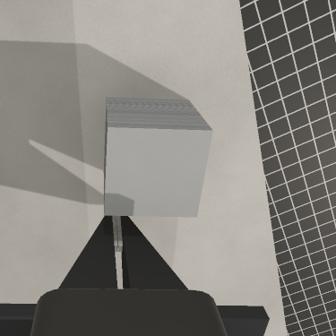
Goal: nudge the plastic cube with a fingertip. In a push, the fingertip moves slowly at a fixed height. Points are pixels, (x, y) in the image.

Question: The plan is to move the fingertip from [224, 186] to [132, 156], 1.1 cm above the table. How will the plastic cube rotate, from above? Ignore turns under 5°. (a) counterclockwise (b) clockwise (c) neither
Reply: b
